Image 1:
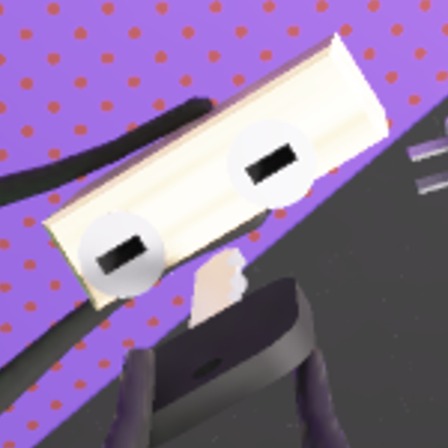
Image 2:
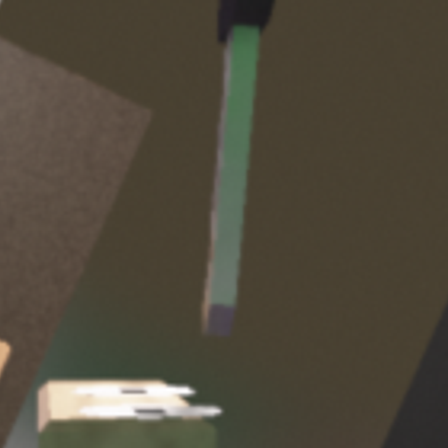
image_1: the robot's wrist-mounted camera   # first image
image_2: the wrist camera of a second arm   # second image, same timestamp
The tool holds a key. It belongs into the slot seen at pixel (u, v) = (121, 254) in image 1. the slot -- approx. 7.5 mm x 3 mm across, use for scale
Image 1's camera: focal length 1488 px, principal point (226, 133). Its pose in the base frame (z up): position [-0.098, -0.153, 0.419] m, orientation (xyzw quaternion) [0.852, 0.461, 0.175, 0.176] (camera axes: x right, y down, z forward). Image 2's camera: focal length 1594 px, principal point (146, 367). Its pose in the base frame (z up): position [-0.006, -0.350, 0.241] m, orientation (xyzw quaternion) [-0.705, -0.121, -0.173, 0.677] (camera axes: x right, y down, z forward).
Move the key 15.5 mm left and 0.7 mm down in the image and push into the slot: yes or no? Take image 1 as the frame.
No. Tilt the key's back end 4.0° left and 3.5° up in the image, pivoting on its tip. Then make that move, and slide it straight in.
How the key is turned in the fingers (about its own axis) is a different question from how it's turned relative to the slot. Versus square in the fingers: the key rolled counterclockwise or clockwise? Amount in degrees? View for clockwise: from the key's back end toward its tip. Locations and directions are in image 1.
30.4° counterclockwise
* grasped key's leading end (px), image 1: (223, 261)
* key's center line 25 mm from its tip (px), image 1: (219, 315)
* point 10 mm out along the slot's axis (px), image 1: (110, 269)
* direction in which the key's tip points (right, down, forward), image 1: [0.02, -0.19, 0.98]
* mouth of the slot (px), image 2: (149, 411)
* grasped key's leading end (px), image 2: (216, 335)
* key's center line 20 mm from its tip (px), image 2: (233, 135)
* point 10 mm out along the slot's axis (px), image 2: (149, 301)
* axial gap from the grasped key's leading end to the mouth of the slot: 6.5 mm
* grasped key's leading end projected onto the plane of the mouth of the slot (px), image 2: (216, 399)
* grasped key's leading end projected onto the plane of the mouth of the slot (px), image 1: (226, 251)
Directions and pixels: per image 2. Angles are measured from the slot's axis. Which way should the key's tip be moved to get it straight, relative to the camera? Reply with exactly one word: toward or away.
away
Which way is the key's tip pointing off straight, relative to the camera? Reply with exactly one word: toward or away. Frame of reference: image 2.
toward
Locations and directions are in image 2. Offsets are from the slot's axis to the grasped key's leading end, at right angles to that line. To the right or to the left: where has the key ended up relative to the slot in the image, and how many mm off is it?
To the right, 6.4 mm
